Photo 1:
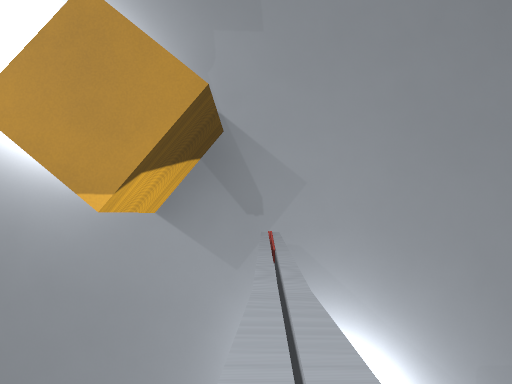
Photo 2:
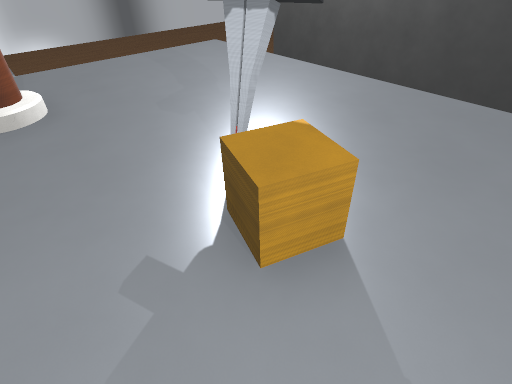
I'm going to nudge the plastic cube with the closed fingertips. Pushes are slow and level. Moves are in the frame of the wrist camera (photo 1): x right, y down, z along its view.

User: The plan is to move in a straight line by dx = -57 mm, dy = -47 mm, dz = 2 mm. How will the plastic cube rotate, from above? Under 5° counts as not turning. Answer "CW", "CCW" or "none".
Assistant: none

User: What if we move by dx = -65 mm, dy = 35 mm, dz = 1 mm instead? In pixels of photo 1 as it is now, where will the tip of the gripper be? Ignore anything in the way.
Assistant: (139, 306)

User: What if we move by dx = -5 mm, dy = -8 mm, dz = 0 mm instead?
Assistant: (260, 221)
